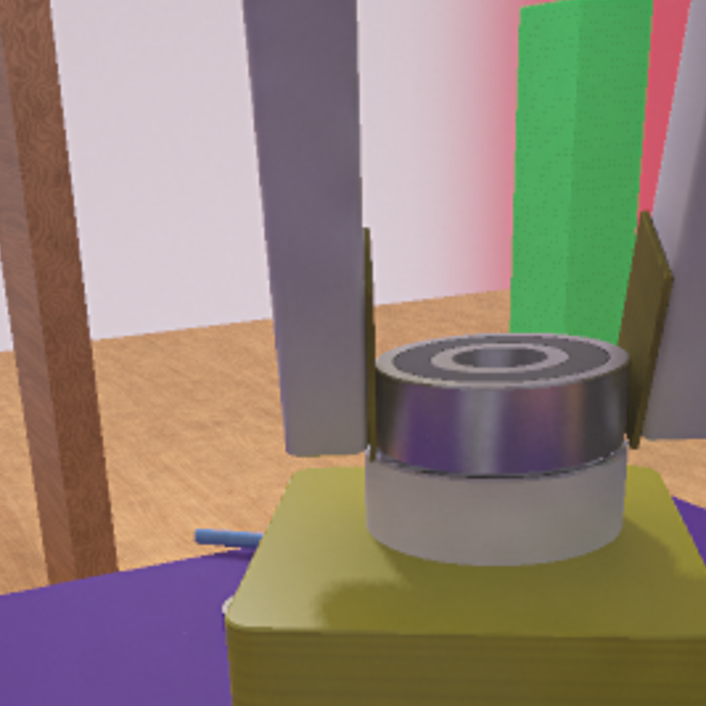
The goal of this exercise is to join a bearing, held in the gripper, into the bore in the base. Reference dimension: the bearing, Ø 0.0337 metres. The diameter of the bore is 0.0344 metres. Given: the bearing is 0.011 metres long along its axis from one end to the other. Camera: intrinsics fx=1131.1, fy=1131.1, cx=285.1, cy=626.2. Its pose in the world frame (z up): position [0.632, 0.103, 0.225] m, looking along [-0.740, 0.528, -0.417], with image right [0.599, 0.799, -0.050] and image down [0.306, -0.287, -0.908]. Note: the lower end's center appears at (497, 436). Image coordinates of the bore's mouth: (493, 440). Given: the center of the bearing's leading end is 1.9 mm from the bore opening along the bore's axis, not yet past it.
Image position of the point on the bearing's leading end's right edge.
(624, 434)

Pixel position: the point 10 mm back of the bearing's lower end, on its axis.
(499, 363)

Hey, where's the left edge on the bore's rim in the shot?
(373, 440)

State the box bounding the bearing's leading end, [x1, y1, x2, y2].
[376, 405, 624, 473]

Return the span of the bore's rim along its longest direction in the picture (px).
246

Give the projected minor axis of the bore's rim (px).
66

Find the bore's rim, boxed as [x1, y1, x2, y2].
[373, 410, 618, 476]

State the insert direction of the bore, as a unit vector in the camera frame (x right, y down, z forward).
[0.05, 0.91, 0.42]

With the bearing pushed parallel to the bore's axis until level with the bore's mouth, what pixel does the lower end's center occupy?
(497, 449)

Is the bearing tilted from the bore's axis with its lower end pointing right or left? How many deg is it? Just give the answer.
1 deg right

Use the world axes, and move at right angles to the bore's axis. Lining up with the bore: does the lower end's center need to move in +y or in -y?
+y

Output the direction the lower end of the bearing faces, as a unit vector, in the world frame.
[0.00, 0.01, -1.00]

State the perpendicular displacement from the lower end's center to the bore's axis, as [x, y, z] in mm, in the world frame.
[-3.7, 3.1, 0.0]

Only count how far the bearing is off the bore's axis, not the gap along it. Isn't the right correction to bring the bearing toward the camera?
No

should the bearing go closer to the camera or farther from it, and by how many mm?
farther from the camera, 4.8 mm
